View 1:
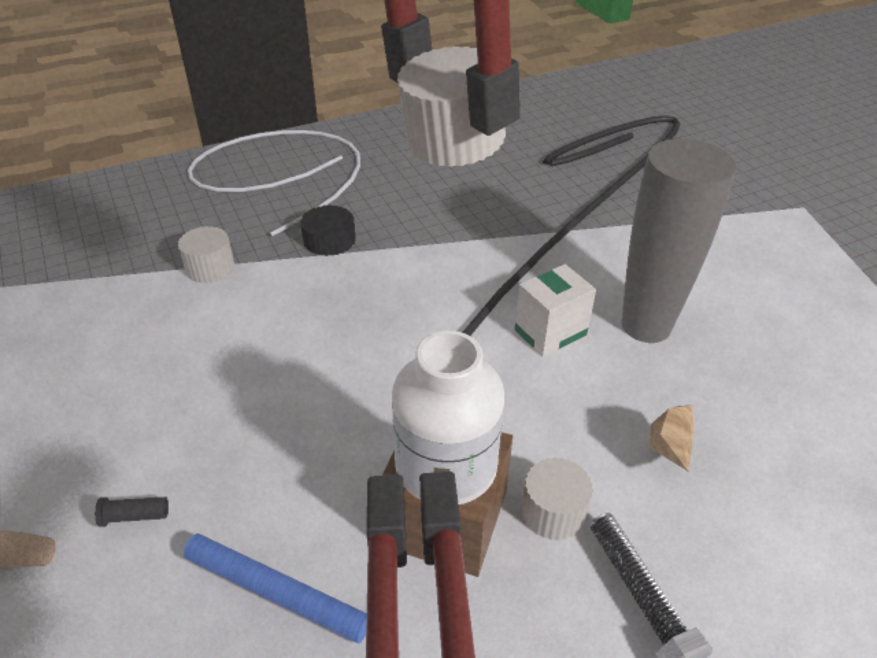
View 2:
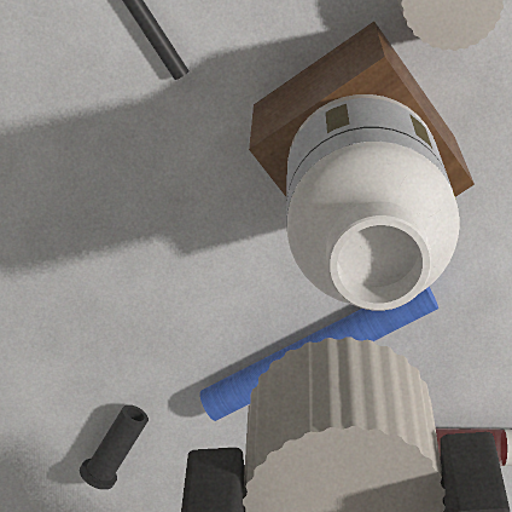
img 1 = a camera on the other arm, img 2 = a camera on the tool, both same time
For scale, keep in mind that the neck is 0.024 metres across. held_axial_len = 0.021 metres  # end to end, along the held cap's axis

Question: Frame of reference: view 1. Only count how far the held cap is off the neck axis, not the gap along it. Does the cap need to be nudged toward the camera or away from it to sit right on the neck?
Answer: Toward it
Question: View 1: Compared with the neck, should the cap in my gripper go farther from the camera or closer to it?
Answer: It should go closer to the camera.
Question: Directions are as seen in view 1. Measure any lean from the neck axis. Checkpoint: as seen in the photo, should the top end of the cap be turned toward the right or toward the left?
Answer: right
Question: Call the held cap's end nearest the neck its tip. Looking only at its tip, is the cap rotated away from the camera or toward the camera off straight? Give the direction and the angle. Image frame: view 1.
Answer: Away from the camera, 4°
